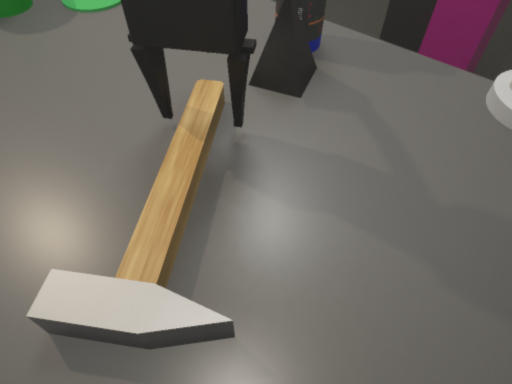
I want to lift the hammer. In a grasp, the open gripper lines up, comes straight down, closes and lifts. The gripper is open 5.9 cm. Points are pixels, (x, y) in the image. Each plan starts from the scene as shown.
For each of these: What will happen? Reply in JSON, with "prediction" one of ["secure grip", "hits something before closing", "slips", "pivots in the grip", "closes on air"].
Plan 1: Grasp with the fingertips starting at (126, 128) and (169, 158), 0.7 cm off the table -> {"prediction": "hits something before closing"}
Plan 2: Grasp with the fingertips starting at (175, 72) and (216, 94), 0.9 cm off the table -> {"prediction": "hits something before closing"}
